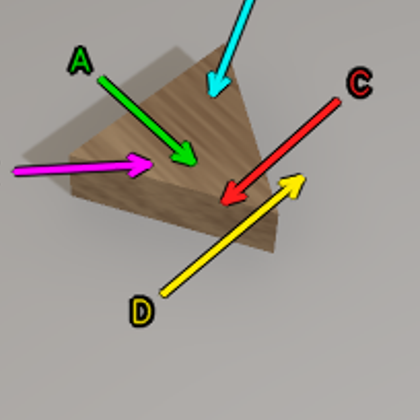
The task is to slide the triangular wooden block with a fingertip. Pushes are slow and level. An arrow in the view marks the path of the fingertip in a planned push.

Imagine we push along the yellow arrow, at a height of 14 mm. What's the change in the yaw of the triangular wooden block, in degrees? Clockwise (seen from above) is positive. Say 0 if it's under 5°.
-46
